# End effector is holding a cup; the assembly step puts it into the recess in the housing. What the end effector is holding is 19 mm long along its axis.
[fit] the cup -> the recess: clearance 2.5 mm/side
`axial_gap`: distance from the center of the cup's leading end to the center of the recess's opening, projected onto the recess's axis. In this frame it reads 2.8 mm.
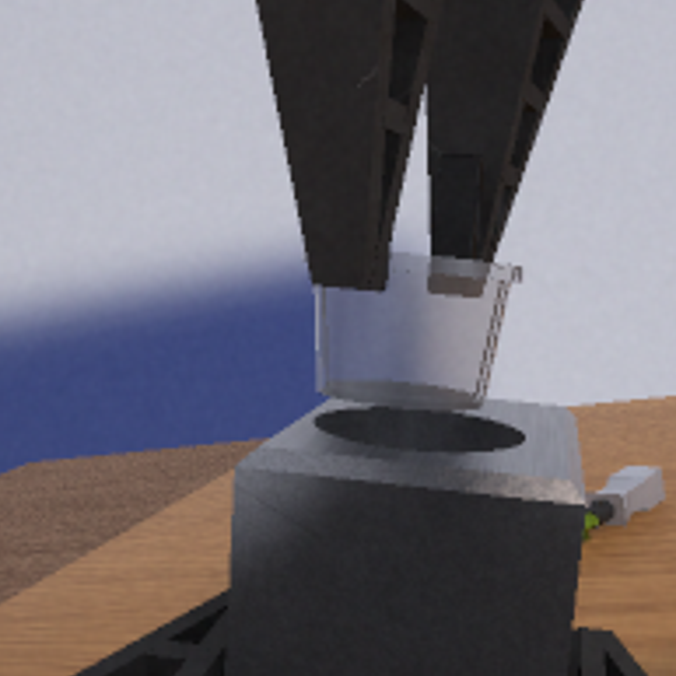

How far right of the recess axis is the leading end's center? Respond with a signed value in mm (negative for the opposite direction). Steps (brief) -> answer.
Leading end at (401, 397), recess at (420, 427)
Gap along the axis ≈ 2.8 mm
Pushed straight in, it lands at (399, 417)
Its miss has a component of 21.6 px left
Scale that way ≈ 7.51 px/mm
Offset = 21.6 / 7.51 = 2.9 mm
Answer: -2.9
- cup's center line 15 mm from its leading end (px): (411, 286)
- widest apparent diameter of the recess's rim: 212 px
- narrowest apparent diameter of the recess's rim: 42 px
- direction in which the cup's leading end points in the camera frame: [-0.10, 0.99, 0.13]
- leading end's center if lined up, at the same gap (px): (422, 406)
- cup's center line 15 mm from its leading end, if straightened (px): (409, 286)
